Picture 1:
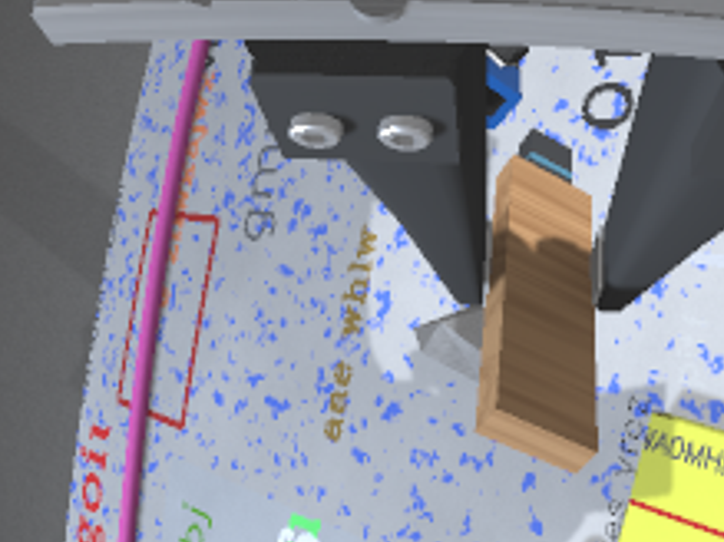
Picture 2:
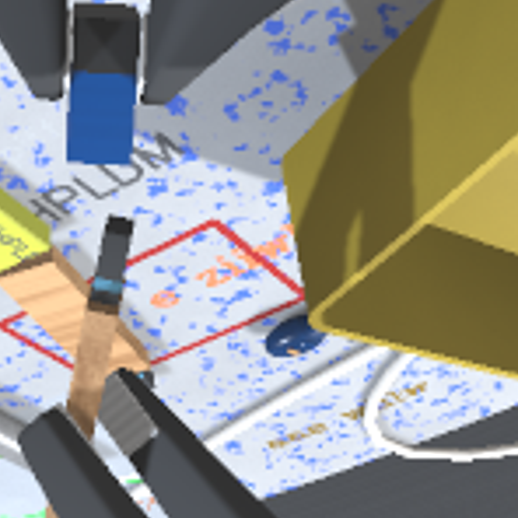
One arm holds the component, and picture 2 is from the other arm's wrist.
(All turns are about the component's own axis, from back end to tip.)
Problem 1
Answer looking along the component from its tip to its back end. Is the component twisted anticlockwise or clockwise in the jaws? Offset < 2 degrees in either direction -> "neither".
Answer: Anticlockwise
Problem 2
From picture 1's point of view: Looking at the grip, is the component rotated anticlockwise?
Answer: No
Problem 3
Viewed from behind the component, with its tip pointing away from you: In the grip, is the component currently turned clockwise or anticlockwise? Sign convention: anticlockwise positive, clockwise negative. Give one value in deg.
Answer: -29
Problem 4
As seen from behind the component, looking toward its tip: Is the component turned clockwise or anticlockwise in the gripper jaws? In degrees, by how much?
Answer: 29 degrees clockwise
